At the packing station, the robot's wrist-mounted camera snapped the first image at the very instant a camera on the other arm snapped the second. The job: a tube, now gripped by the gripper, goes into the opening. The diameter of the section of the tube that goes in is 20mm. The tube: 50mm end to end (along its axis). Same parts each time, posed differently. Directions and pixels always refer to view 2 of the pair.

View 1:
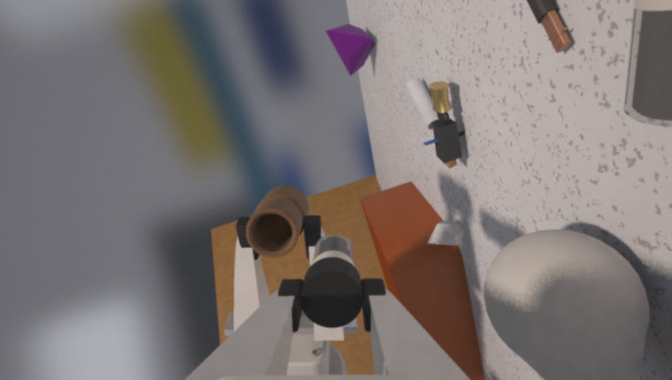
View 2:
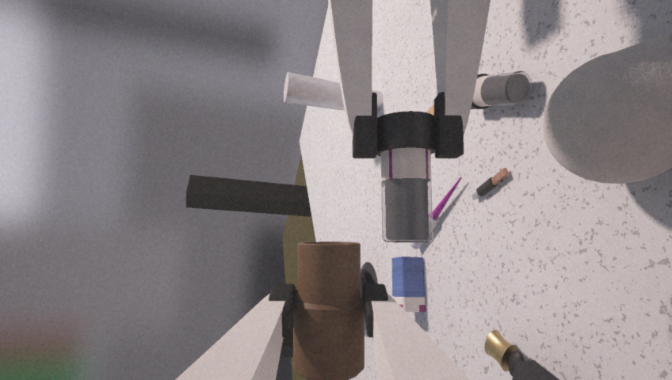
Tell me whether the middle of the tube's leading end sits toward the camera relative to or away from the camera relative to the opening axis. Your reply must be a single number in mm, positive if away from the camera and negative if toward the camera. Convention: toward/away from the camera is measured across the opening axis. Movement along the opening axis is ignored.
-7.3
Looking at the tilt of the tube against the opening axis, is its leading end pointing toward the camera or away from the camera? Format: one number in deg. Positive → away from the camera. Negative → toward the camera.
0
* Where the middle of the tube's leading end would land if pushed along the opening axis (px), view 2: (407, 243)

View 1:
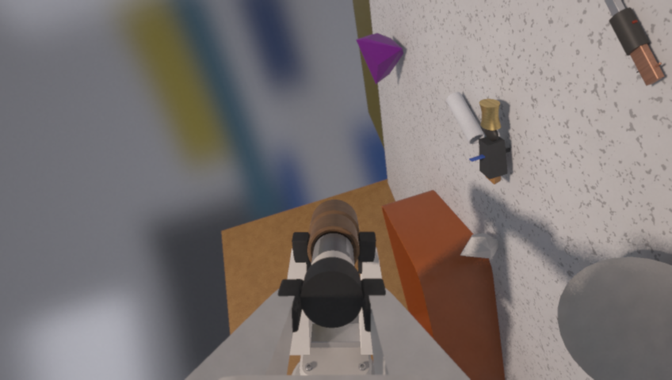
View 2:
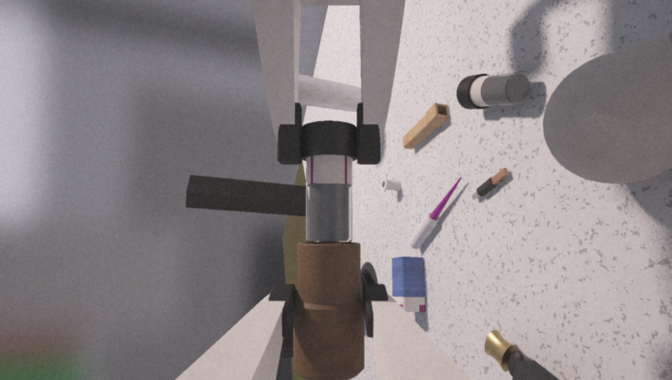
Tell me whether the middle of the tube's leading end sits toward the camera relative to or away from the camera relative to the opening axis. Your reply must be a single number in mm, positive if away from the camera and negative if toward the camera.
0.0
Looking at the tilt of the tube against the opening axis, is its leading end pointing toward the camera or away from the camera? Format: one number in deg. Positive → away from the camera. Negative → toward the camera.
0
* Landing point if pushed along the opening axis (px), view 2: (329, 242)

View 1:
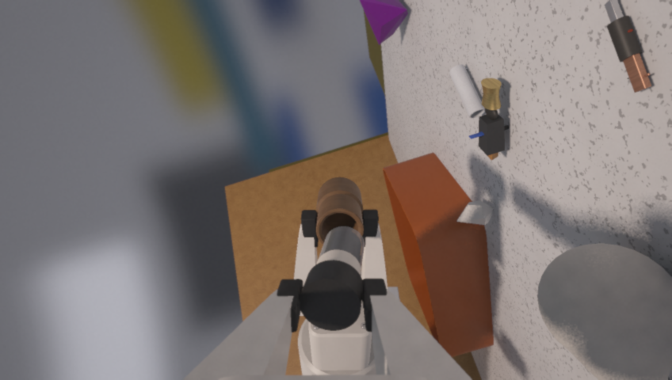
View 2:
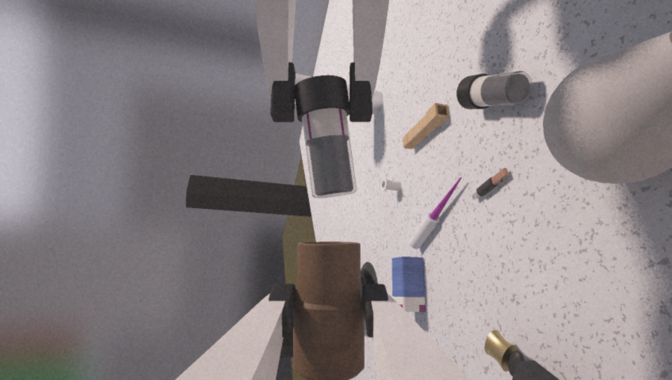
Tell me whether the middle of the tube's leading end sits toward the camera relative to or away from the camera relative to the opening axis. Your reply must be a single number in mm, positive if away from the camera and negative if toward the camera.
3.2
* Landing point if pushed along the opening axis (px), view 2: (334, 242)

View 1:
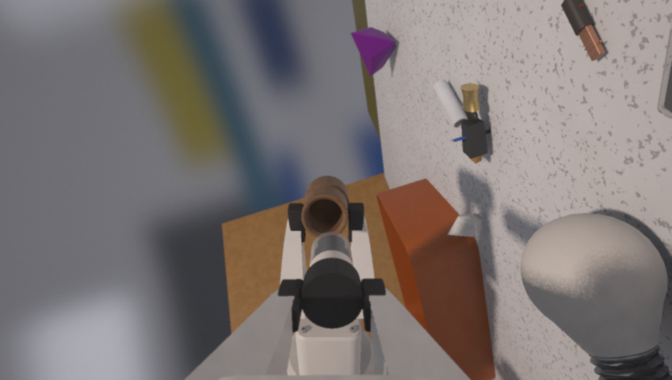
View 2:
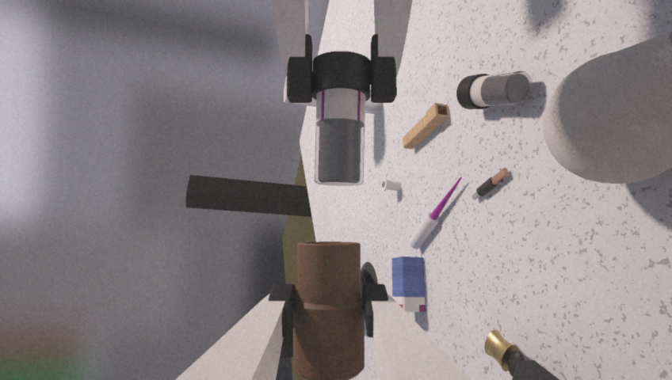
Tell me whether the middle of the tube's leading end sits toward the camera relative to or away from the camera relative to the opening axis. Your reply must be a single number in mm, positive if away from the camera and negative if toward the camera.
-10.1
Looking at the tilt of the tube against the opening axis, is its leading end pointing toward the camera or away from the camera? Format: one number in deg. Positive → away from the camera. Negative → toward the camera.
2
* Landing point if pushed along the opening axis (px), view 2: (338, 244)
